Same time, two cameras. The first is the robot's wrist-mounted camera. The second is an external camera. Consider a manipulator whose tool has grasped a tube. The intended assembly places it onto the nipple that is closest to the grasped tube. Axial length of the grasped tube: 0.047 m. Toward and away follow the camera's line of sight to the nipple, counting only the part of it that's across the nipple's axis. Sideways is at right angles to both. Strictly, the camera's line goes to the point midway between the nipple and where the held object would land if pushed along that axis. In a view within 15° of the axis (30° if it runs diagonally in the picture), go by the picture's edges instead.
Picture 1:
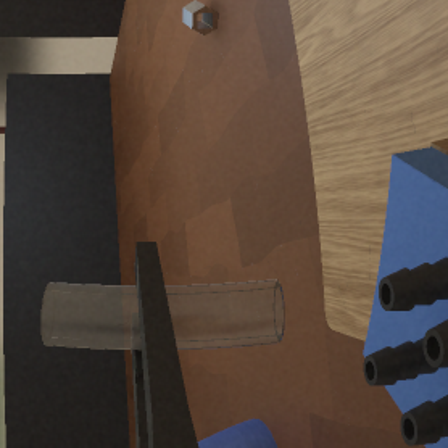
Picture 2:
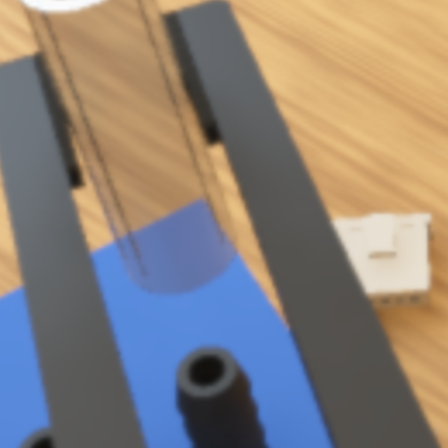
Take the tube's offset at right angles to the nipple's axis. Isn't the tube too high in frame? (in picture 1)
Yes
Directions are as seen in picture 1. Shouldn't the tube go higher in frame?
No
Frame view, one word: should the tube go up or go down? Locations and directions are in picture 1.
down
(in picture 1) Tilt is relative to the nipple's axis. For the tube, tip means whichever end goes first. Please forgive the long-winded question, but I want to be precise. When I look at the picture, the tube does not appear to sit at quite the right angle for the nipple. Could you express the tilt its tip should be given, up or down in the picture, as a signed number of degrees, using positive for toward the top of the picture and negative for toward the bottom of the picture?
+2°
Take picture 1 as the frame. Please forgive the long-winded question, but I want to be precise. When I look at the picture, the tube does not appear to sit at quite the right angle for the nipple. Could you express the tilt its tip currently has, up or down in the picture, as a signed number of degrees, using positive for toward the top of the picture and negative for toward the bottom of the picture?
-2°
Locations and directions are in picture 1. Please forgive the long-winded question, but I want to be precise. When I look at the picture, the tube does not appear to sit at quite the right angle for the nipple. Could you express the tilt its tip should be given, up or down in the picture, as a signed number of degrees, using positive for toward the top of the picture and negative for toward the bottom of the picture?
+2°
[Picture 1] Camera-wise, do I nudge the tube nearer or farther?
farther
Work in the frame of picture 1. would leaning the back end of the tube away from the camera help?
no
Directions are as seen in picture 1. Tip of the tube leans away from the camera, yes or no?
No
